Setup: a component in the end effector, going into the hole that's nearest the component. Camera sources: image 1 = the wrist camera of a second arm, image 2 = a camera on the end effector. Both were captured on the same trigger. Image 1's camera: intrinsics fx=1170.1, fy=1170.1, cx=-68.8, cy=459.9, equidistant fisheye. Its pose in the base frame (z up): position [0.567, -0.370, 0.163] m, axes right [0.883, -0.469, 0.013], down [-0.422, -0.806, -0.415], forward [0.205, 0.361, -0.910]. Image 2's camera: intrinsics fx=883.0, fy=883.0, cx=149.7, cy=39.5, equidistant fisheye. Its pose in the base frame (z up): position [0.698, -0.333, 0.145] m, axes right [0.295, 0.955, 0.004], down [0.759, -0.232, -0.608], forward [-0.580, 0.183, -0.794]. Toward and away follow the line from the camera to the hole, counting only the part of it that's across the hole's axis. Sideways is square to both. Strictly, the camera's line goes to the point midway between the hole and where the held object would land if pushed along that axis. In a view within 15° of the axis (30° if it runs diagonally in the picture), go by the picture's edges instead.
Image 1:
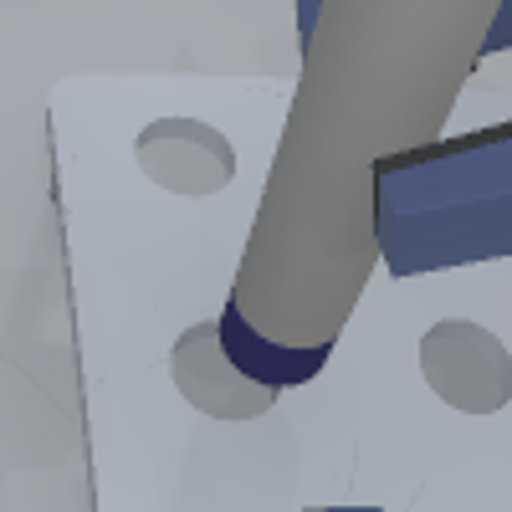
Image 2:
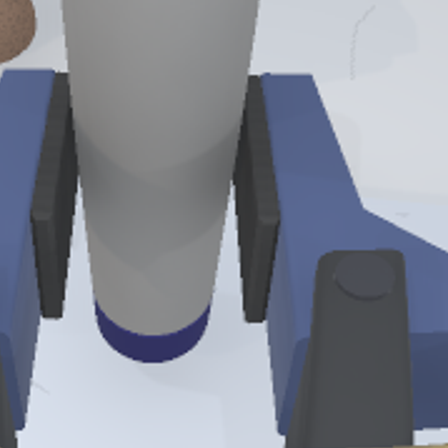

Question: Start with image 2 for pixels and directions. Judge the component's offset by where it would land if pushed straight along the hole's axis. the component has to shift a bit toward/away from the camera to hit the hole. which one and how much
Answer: away, 6 mm
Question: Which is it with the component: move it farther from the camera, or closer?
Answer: Move it farther from the camera, 6 mm.
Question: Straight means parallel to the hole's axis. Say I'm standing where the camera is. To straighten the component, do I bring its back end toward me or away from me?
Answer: Toward
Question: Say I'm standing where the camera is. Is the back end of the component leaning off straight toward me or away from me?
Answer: Away
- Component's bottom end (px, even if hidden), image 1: (273,339)
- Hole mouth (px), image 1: (227,369)
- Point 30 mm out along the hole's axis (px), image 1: (278,259)
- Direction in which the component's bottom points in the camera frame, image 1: [0.04, 0.41, 0.91]
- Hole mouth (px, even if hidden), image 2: (151,294)
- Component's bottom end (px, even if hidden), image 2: (152,312)
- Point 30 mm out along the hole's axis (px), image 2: (152,212)
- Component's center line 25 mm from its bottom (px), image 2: (154,237)
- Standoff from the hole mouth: 7 mm
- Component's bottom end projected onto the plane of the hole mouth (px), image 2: (152,327)
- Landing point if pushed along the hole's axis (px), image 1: (261,362)
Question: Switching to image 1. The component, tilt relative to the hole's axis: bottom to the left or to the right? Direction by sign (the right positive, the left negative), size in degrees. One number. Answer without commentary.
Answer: 2.3
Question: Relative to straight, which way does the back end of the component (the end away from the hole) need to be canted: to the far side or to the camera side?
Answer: Far side
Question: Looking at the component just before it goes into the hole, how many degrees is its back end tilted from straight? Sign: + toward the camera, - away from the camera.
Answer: +1.8°
